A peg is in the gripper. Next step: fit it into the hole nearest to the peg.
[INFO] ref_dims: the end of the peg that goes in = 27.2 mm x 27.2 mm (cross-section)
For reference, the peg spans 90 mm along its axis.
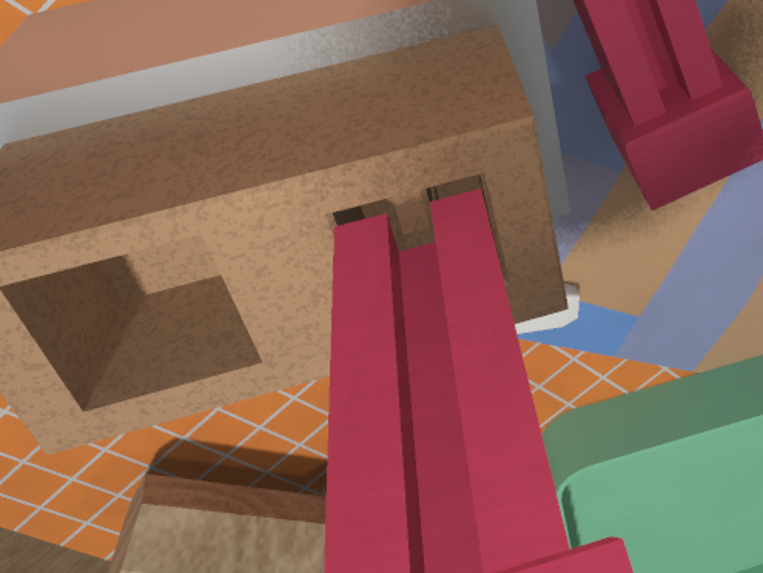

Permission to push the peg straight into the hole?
Yes. It's lined up and straight, so push it straight in.
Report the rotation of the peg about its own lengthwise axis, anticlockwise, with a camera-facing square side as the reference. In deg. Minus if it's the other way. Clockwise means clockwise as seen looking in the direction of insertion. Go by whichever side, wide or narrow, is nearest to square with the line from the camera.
+7.0
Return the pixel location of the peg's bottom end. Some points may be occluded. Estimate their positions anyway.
(423,256)
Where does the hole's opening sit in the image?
(423,251)
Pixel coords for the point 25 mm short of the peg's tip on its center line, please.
(437,374)
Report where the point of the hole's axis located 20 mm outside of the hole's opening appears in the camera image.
(433,340)
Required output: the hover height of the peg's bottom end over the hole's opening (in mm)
1.2
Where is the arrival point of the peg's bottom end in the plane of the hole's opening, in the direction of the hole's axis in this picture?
(423,251)
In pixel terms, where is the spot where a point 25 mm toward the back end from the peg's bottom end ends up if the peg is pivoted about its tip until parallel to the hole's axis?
(437,374)
